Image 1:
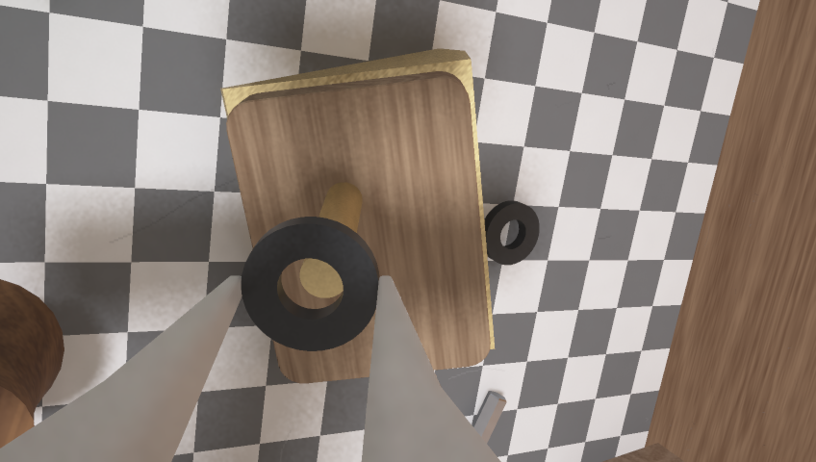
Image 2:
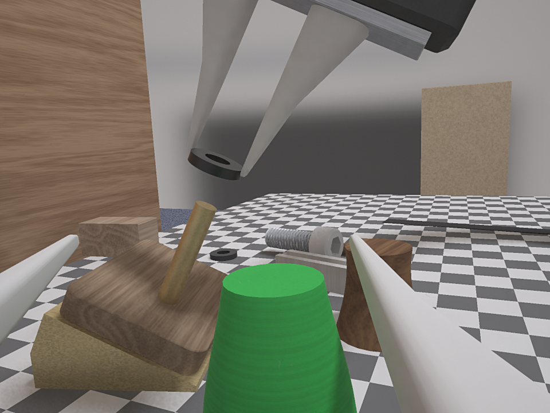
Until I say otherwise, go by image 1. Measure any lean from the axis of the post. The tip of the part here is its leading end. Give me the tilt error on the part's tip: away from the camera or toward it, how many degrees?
Away from the camera, 3.7°

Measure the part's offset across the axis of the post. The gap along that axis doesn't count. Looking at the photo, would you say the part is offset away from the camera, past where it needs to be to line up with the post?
No

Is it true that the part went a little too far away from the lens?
No

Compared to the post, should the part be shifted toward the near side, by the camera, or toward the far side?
Toward the far side, 8.5 mm.
